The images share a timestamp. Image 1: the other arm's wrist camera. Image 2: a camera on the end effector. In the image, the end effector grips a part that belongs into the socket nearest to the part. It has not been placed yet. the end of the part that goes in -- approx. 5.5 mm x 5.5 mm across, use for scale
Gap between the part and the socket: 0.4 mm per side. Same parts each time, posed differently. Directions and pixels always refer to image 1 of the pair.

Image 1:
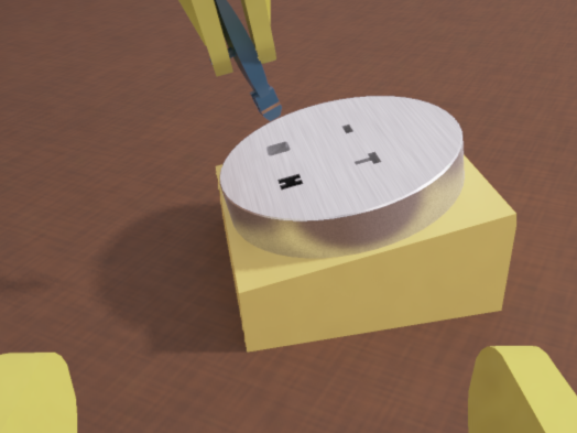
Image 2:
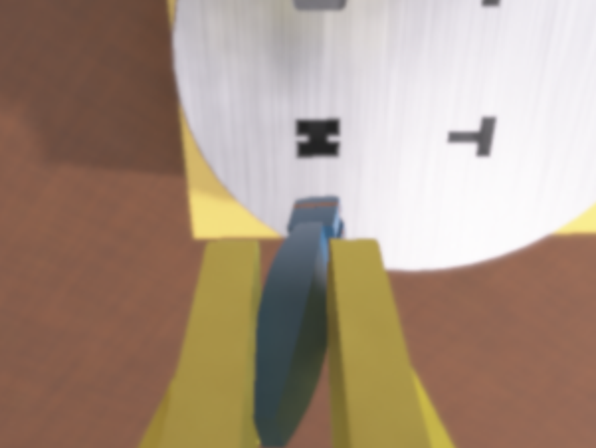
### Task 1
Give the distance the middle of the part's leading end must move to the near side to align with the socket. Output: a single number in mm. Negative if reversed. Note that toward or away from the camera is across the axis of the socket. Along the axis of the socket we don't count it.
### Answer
1.2

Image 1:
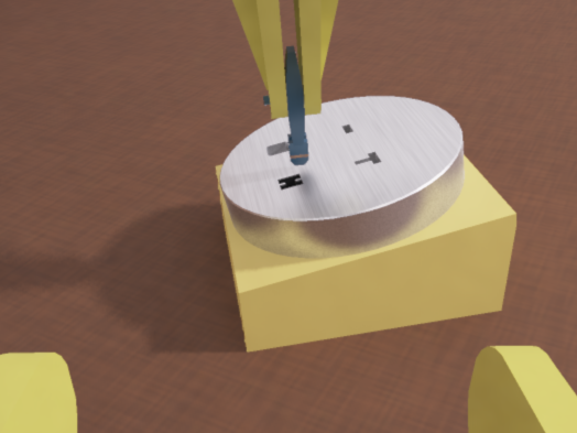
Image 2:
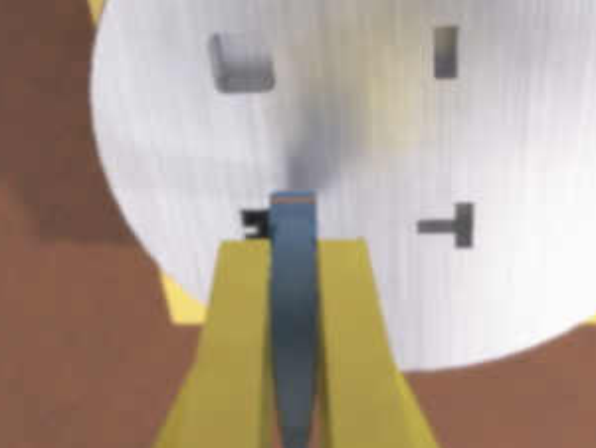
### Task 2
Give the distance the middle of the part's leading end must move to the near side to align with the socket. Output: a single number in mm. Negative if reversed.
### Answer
6.3
